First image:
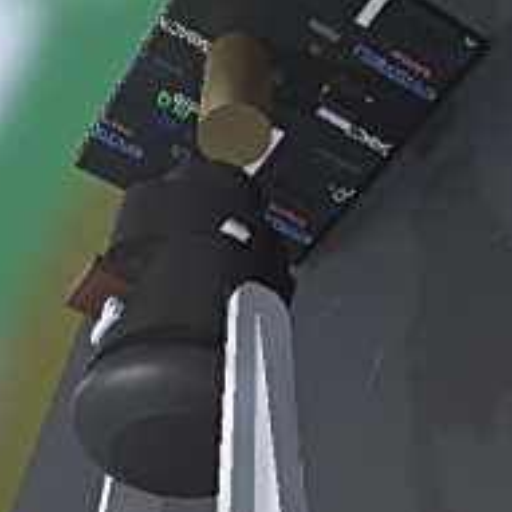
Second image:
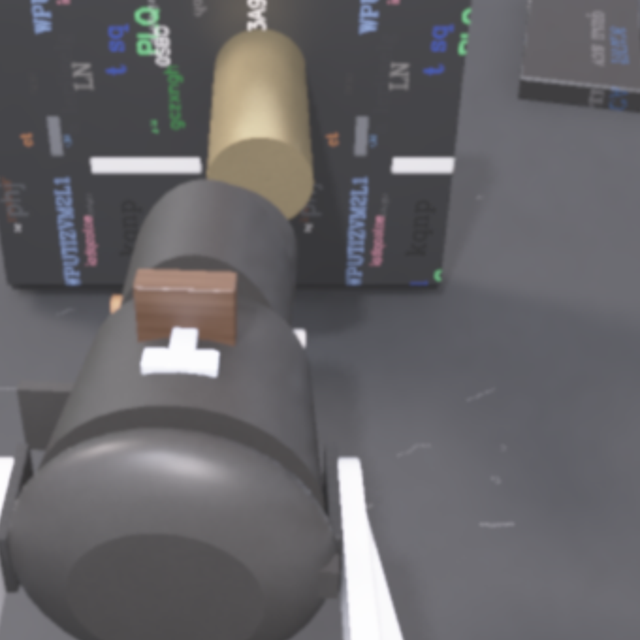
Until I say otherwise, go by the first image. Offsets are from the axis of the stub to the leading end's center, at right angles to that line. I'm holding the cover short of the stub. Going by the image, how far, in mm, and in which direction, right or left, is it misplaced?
5.1 mm, left

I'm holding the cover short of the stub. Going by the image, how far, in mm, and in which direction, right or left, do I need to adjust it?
5.1 mm, right

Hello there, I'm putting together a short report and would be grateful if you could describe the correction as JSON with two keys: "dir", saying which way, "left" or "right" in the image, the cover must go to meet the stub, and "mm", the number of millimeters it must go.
{"dir": "right", "mm": 5.1}

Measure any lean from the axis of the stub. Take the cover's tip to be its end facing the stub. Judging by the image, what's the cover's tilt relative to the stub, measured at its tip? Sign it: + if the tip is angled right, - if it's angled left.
1.6°

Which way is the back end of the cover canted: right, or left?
It's canted left.

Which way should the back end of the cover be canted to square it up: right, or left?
It should be canted right.

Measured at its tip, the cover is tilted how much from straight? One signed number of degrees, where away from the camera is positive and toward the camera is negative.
-2.9°

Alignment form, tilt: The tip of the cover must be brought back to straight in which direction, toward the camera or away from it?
The tip must be brought back 2.9° away from the camera.

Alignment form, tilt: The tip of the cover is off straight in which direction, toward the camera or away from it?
The tip is off straight by 2.9° toward the camera.

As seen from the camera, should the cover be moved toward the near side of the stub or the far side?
near

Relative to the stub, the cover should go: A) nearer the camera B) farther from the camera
A

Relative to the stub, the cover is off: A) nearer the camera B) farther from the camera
B
